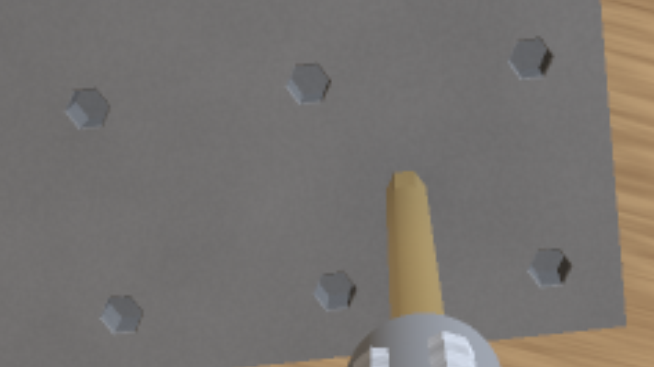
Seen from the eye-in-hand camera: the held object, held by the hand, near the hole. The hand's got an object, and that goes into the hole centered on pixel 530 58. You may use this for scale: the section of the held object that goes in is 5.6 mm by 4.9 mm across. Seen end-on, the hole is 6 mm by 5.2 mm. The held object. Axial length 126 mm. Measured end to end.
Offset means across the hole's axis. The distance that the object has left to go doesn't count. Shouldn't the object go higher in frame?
Yes
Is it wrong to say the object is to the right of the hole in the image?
Yes
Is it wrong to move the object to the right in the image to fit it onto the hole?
No
